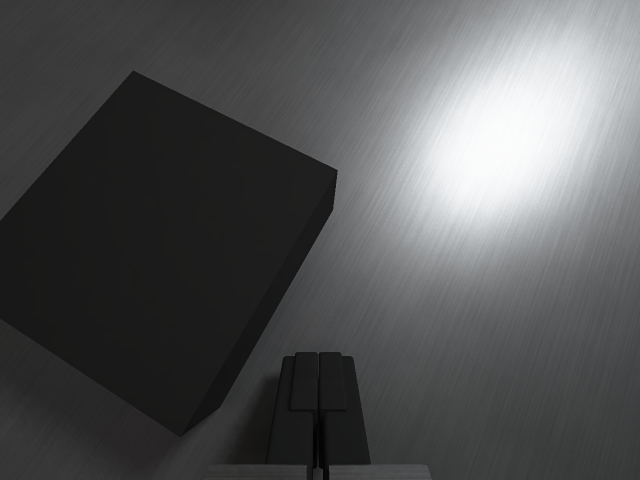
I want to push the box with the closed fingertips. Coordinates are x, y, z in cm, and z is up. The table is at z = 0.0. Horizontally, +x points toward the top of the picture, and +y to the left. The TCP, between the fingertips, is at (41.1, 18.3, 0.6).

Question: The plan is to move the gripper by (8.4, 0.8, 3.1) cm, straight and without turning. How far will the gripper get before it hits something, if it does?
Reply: About 2.4 cm
